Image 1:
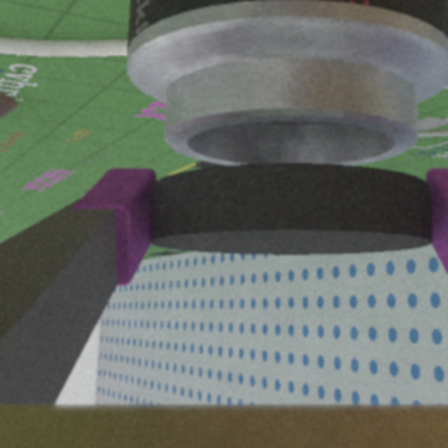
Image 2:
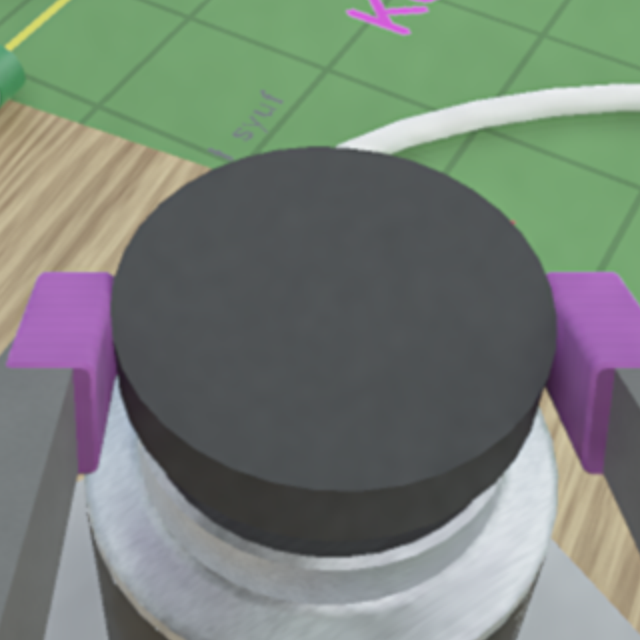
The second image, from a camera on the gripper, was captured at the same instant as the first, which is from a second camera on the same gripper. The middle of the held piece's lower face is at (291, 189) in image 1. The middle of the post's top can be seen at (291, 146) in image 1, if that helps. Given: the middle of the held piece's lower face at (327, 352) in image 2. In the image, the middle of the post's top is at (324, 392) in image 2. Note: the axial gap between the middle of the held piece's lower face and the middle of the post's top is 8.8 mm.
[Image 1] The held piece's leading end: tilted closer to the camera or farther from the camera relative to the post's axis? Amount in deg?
0 deg

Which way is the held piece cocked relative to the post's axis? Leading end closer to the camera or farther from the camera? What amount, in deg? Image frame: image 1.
0 deg
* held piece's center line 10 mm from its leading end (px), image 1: (291, 239)
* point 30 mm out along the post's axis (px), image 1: (291, 297)
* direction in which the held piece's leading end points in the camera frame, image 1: [0.00, -0.97, 0.26]
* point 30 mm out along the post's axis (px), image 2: (336, 242)
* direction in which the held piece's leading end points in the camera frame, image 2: [0.00, 0.69, 0.72]
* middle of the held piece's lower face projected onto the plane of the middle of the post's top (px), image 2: (324, 392)
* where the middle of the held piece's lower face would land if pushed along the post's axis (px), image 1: (291, 146)
